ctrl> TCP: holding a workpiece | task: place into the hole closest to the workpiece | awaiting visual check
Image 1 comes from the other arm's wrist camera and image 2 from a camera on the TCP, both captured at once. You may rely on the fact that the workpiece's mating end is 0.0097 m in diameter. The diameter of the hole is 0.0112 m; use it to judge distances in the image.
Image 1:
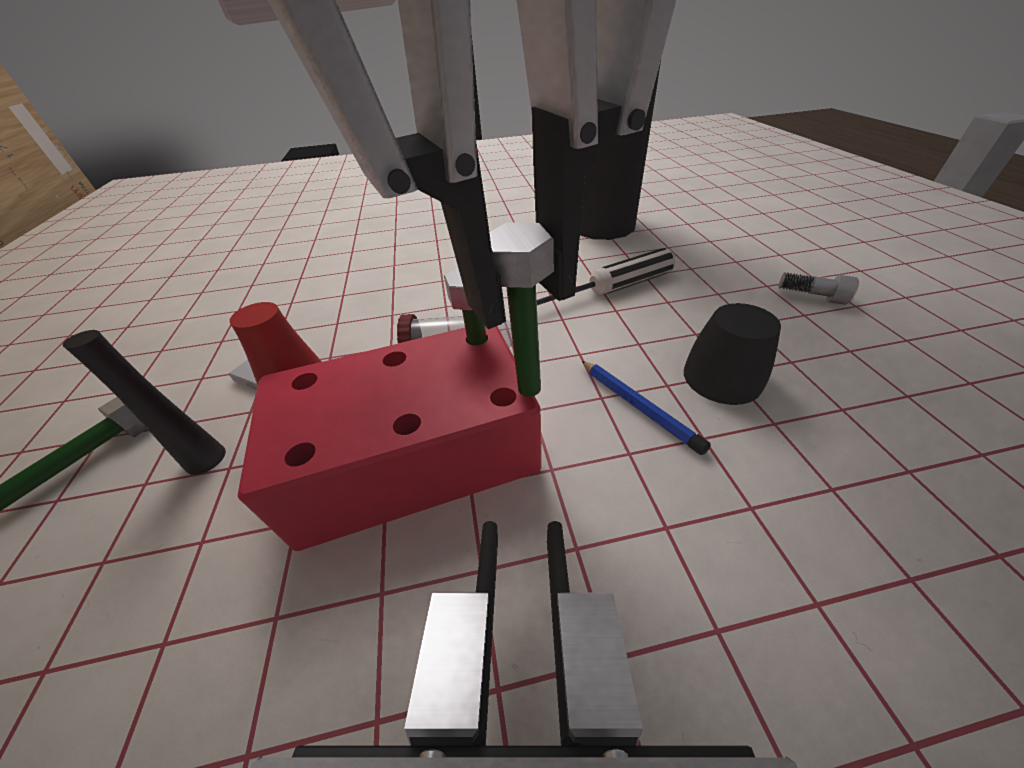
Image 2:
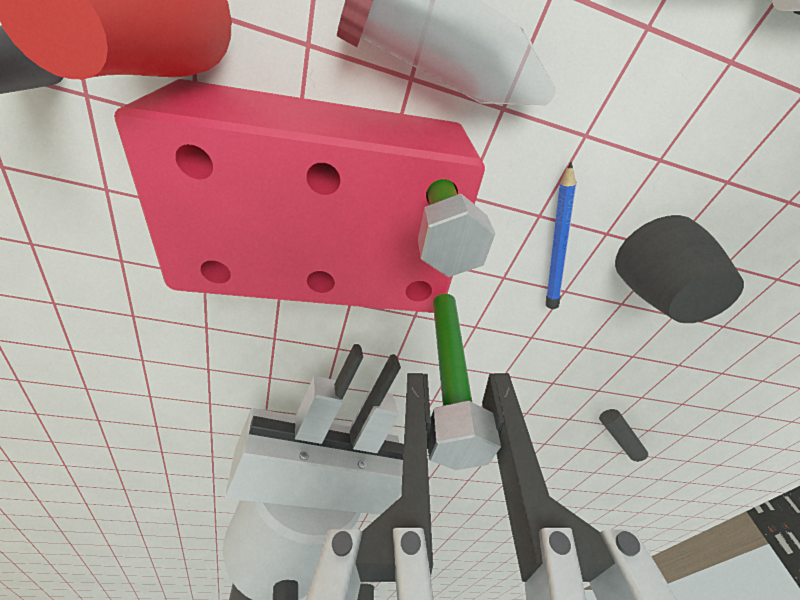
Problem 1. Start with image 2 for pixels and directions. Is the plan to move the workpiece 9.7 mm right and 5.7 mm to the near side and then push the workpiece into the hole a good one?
Not yet. That move goes the wrong way. Swing the workpiece's back end 3° right, pivoting on its tip. Shift the workpiece 9.7 mm left and 5.7 mm to the near side. Then slide it straight in.
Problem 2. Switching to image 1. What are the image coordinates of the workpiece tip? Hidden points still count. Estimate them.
(529, 388)
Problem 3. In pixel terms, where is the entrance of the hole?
(503, 396)
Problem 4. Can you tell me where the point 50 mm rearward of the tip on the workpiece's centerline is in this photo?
(520, 283)
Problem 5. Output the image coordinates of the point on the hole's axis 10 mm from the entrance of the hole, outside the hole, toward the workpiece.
(501, 379)
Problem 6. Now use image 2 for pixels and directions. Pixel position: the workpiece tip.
(444, 302)
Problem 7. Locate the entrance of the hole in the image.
(418, 291)
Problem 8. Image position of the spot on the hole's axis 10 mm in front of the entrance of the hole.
(420, 307)
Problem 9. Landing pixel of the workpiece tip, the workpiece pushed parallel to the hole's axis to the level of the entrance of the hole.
(443, 297)
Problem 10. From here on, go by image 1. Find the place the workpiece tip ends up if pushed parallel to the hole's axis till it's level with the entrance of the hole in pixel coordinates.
(529, 393)
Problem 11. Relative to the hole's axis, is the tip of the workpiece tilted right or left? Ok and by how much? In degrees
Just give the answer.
Right, 2°
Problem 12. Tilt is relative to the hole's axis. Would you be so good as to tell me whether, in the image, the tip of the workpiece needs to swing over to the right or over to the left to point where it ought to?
It needs to swing 2° over to the left.
